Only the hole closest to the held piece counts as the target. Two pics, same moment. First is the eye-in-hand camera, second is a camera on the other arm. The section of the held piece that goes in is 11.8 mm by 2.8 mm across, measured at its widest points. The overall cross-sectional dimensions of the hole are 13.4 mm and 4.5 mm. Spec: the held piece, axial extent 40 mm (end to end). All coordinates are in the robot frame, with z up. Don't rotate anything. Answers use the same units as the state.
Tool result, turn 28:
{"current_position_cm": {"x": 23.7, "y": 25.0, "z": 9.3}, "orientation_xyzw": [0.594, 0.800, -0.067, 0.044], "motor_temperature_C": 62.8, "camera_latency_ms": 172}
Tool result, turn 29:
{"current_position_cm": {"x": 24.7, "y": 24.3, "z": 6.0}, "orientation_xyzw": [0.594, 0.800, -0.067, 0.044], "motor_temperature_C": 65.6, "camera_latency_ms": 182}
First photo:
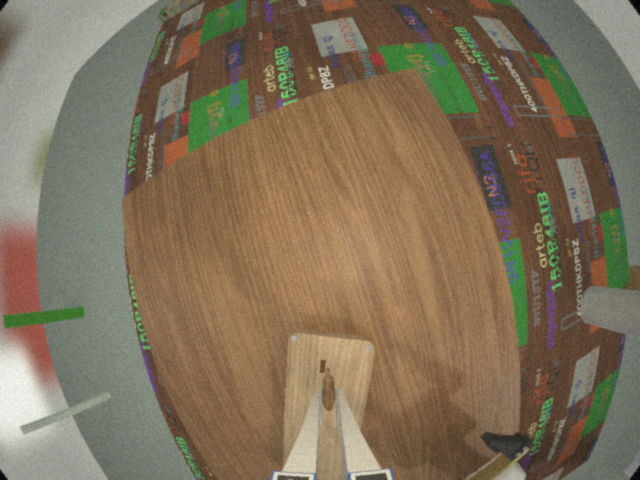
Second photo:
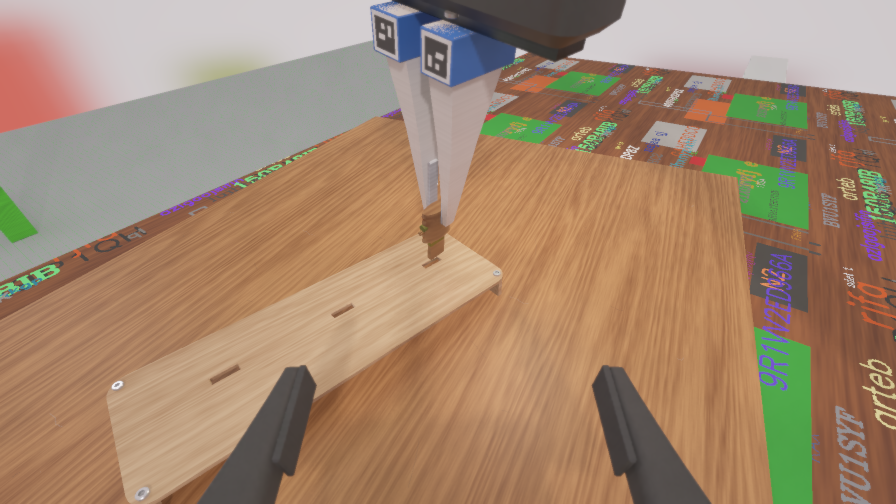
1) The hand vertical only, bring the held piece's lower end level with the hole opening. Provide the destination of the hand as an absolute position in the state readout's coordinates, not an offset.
{"x": 24.7, "y": 24.3, "z": 5.0}
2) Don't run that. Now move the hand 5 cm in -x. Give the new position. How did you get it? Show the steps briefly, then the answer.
Now at {"x": 24.7, "y": 24.3, "z": 6.0}
Move by {"x": -5.0, "y": 0.0, "z": 0.0}
x: 24.7 - 5.0 = 19.7
y: 24.3 + 0.0 = 24.3
z: 6.0 + 0.0 = 6.0
Answer: {"x": 19.7, "y": 24.3, "z": 6.0}
